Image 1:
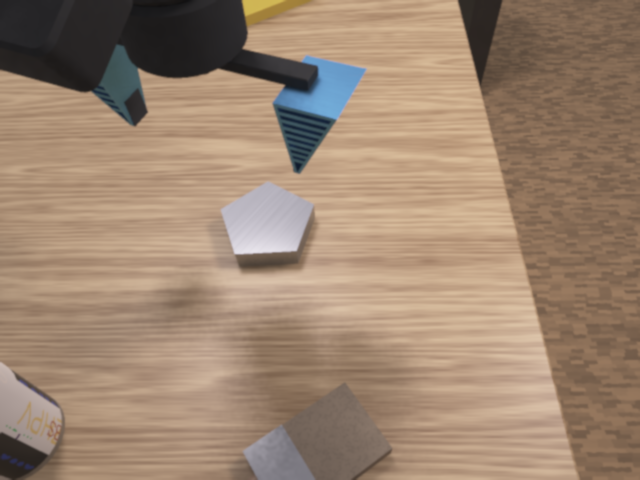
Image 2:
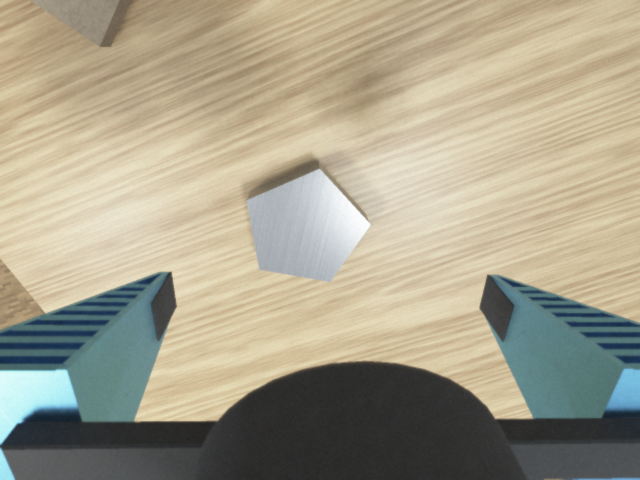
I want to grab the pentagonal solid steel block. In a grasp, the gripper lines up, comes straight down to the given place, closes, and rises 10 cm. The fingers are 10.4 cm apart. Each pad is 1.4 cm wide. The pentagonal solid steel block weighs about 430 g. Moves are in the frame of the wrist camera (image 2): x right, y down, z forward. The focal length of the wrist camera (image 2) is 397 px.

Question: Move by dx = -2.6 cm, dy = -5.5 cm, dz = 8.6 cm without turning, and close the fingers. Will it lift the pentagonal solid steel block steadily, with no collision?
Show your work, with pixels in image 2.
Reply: Open fingertips: (184, 170) and (373, 173)
Their height above the table: 1.0 cm
Way in: clear.
The fingers overlap it by 0.7 cm from their tips.
They meet a corner or a slope.
That's too steep for friction to hold.
Answer: No

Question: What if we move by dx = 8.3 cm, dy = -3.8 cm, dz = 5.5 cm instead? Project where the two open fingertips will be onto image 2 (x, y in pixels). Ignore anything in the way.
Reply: (394, 193) and (608, 197)

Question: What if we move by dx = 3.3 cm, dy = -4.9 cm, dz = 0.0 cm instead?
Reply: (275, 141) and (579, 149)
